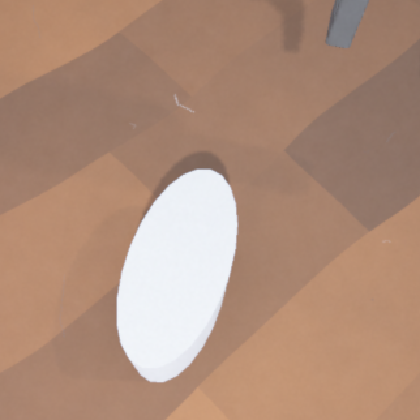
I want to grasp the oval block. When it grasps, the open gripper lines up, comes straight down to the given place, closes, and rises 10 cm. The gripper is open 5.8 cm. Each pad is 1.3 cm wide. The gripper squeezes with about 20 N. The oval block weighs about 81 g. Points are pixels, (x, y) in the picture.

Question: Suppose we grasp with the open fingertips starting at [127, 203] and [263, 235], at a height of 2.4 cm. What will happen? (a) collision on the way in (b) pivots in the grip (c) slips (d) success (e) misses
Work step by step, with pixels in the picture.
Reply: Way in: clear.
The fingers overlap it by 1.4 cm from their tips.
Width at the pads: 3.2 cm
Once gripped, the pads press on it about 10° from head-on.
Weight: about 81 g
Center of mass: [180, 278], 2.5 cm horizontally from the middle of where it's gripped
The pads can hold that.
Answer: d
